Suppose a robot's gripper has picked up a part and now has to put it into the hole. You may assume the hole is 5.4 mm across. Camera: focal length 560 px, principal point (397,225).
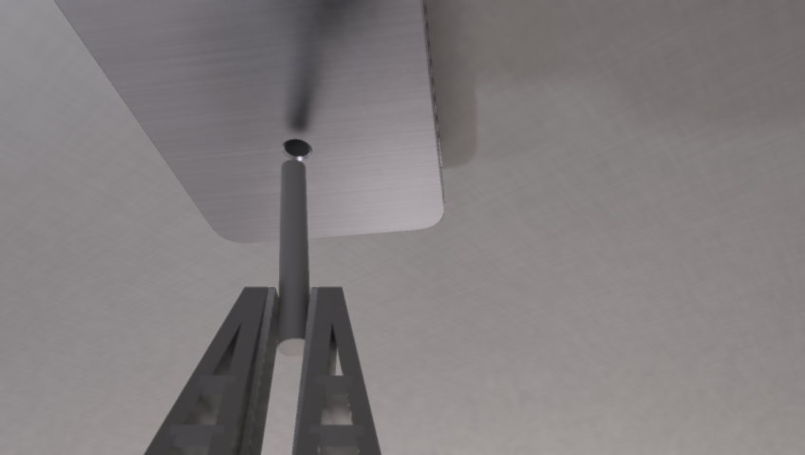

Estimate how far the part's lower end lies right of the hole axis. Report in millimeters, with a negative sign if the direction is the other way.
-0.2
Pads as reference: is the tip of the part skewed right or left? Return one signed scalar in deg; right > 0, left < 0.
-8
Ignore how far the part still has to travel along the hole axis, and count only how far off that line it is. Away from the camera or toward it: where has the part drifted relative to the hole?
Toward it
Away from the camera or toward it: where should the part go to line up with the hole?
Away from it
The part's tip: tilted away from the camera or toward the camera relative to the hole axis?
away
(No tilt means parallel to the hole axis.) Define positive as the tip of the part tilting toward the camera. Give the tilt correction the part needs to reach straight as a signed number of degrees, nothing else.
9
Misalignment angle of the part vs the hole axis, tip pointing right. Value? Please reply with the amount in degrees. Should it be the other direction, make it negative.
-5
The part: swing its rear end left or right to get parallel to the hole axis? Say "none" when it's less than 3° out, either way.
left
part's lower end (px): (293,169)
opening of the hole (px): (296,149)
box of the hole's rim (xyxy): [283, 140, 309, 158]
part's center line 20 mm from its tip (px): (293,242)
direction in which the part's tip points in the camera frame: [-0.13, -0.73, 0.68]
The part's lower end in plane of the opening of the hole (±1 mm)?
no
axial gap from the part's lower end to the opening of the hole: 5.9 mm
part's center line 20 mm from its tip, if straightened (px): (281,251)
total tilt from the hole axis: 10°
